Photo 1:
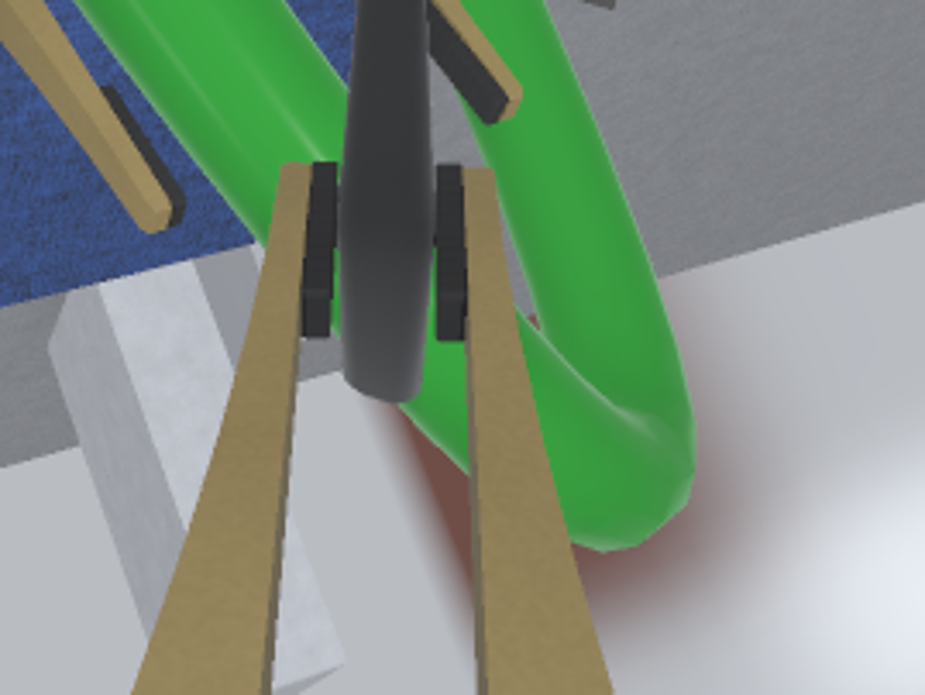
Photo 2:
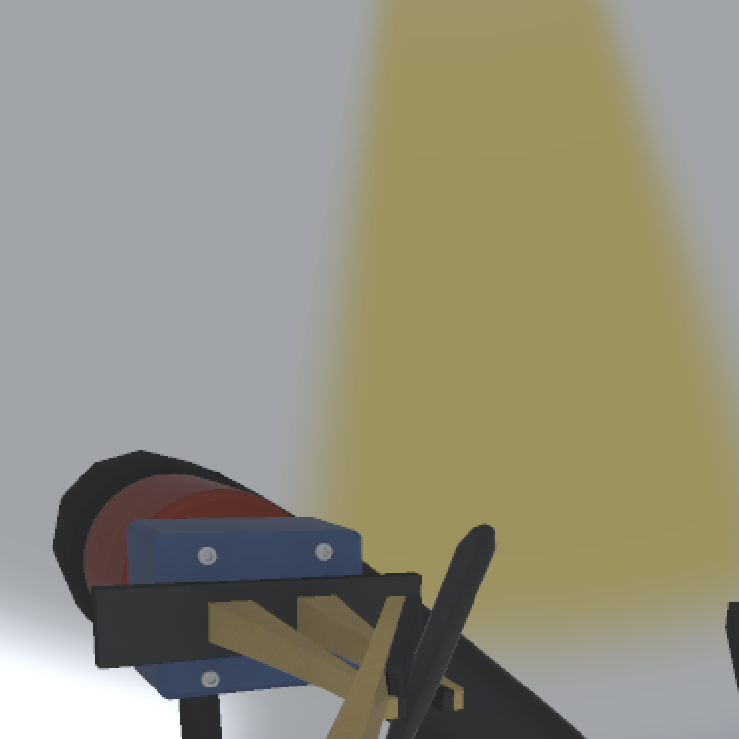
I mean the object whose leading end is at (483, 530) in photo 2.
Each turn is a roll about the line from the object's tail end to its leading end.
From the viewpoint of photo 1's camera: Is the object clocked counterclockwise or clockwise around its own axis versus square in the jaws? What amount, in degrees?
17 degrees clockwise

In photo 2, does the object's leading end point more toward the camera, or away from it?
toward

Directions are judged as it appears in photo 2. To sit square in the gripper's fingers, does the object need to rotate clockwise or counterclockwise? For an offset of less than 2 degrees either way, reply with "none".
clockwise

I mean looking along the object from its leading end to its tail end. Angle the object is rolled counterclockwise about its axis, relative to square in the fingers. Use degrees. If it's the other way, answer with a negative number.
17
